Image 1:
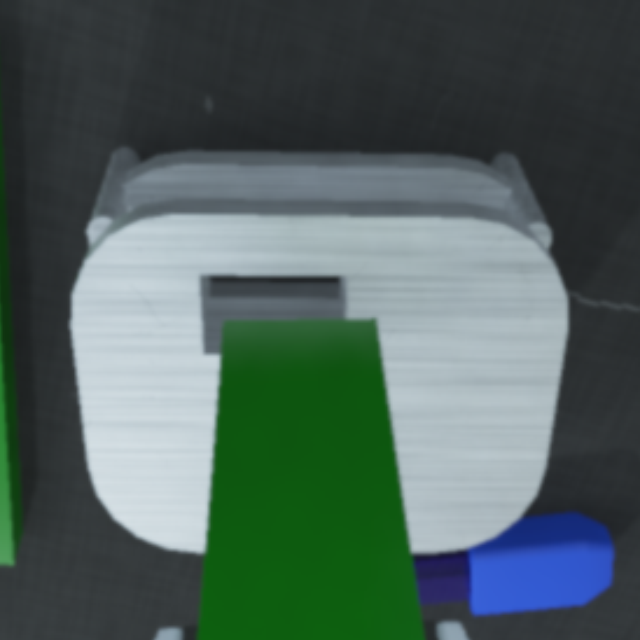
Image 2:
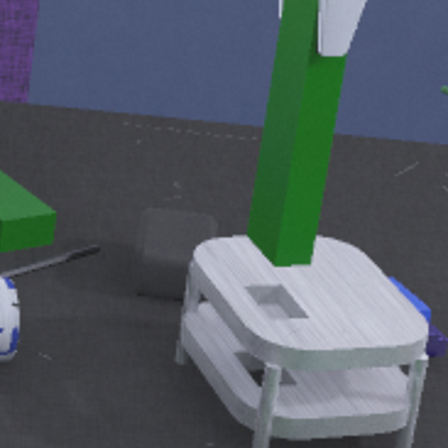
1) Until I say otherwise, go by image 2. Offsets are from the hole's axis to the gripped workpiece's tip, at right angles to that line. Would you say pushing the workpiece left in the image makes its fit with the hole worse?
Yes
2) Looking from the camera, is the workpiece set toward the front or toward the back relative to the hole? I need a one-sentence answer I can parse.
It is set toward the back.
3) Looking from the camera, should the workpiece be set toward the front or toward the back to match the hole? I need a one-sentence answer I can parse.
It should be set toward the front.
